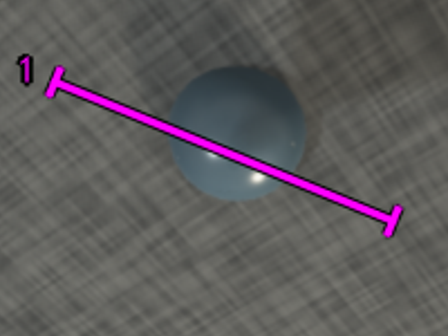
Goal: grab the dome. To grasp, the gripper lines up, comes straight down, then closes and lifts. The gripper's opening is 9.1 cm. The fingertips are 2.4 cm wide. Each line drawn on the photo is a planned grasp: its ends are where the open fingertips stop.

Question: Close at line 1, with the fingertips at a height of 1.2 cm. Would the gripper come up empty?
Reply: Yes.
